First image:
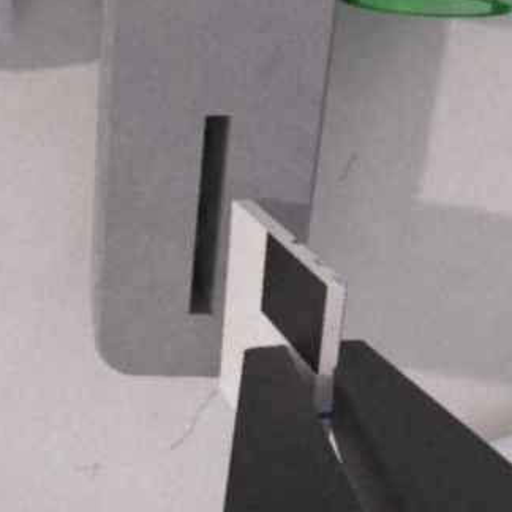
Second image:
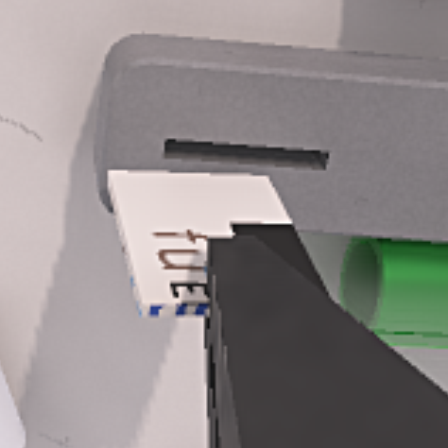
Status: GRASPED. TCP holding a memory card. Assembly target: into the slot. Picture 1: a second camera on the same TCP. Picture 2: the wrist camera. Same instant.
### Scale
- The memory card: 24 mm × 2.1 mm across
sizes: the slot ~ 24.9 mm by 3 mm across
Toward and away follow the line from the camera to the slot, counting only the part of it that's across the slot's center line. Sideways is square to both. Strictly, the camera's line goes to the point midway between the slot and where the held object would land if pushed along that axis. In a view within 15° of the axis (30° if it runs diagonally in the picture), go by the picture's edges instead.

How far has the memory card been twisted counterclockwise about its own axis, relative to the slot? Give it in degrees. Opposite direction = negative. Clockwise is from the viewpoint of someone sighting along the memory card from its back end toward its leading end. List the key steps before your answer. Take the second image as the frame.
Across its leading end, its midline runs from (107, 175) to (265, 181)
Matched to the slot, that would run from (107, 174) to (265, 181)
So it's rolled about 1° counterclockwise
Answer: 1
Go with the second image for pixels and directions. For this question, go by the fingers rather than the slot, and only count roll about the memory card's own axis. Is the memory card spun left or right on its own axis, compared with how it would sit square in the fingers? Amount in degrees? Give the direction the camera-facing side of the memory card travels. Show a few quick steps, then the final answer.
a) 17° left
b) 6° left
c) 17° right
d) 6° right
Across its leading end, its midline runs from (107, 175) to (265, 181)
Square in the fingers, that would run from (107, 183) to (266, 173)
So it's rolled about 6° right
Answer: d
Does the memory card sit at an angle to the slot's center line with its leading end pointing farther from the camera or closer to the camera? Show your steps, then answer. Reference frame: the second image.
Leading end at (187, 178)
10 mm back along its center line: (201, 214)
If it were straight, that would be at (197, 206)
The difference has a component of 8.6 px farther from the camera
At about 6.4 px/mm, that's 8.6 / 6.4 = 1.3 mm
Its back end leans asin(1.3 / 10) = 7° that way, so its leading end points closer to the camera
Answer: closer
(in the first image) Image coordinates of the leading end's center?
(234, 295)
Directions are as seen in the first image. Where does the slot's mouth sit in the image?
(209, 219)
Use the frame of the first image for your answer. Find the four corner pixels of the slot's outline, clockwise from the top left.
(205, 114), (231, 115), (212, 314), (188, 314)
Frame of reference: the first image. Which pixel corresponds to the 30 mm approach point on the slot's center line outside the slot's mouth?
(249, 320)
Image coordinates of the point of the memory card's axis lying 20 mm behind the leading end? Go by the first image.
(285, 356)
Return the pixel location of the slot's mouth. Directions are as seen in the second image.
(246, 154)
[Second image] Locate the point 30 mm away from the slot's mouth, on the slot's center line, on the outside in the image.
(295, 246)
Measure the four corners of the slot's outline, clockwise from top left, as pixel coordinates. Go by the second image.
(165, 138), (329, 151), (325, 170), (162, 158)
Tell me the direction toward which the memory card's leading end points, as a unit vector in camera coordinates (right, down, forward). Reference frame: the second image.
[-0.09, -0.60, 0.80]
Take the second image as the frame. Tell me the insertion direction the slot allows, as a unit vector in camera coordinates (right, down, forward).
[-0.03, -0.50, 0.87]
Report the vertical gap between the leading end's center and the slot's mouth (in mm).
2.5
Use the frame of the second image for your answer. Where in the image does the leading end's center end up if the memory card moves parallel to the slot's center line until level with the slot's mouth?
(184, 171)
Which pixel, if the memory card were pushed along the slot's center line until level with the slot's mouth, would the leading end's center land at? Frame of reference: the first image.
(230, 287)
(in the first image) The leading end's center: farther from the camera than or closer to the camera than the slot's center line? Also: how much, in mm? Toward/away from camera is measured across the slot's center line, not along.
9.4 mm farther
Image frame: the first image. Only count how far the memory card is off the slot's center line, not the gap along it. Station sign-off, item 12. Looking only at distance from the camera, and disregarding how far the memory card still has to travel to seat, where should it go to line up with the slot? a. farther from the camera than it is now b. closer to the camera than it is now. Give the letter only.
b
